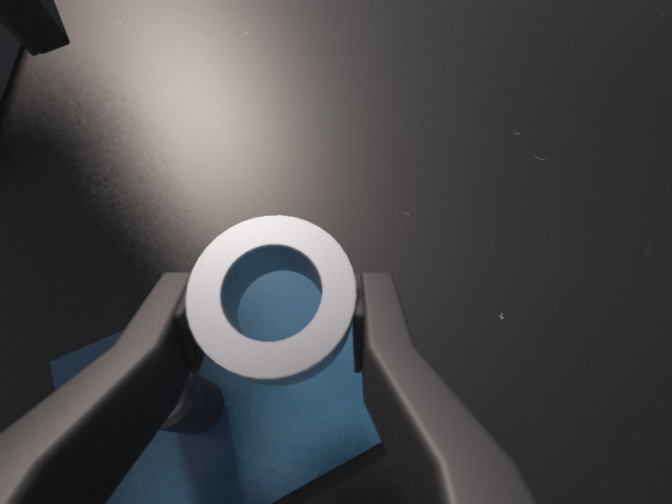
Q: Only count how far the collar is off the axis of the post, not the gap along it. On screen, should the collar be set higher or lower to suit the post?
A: lower

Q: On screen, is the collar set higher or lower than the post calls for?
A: higher

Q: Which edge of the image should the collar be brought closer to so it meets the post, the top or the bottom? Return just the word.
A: bottom

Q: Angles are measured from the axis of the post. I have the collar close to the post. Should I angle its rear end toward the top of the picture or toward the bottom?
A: Top

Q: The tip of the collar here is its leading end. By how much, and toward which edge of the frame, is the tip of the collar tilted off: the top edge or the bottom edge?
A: 3° toward the top edge

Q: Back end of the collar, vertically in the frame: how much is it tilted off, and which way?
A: 3°, down

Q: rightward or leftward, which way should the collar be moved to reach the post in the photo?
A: leftward

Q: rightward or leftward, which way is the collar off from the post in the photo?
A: rightward
